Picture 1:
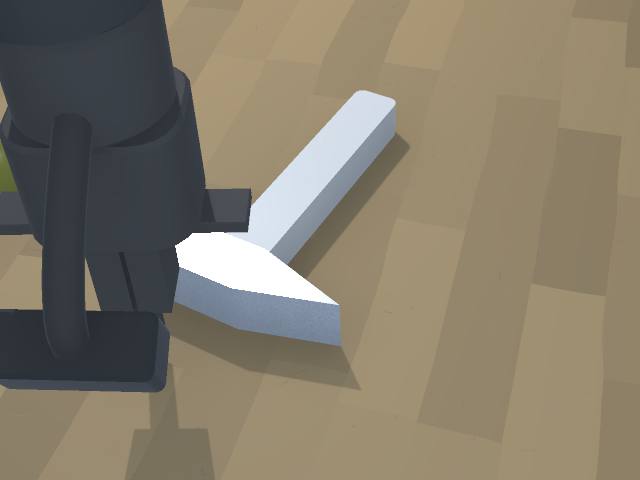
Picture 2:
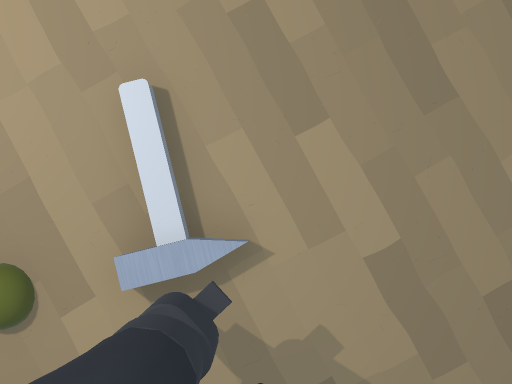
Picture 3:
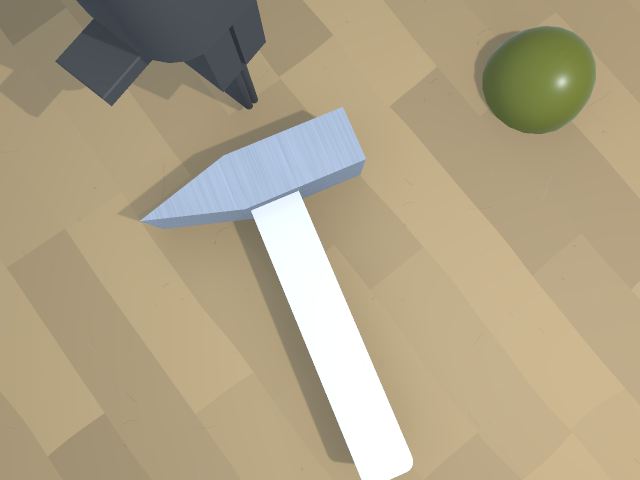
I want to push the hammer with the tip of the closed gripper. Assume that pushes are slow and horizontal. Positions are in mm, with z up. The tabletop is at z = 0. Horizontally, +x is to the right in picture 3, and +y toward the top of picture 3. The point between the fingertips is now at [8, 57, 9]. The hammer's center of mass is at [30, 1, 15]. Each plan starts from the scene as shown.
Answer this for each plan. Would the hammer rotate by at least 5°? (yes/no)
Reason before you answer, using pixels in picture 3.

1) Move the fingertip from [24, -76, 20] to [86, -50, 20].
Center of mass: [277, 187]
Path: [263, 330] to [382, 279]
Looking along the push, its line passes 68 mm right of the center of mass.
Pushing on the right turns it counterclockwise.
Answer: yes

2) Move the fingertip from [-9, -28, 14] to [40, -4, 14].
Center of mass: [277, 187]
Path: [204, 240] to [295, 195]
Looking along the push, its line passes 8 mm right of the center of mass.
Pushing on the right turns it counterclockwise.
Answer: yes

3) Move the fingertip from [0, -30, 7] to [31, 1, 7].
Center of mass: [277, 187]
Path: [224, 245] to [280, 189]
The line of the push goes through the center of mass.
That leaves almost no lever to turn it.
Answer: no
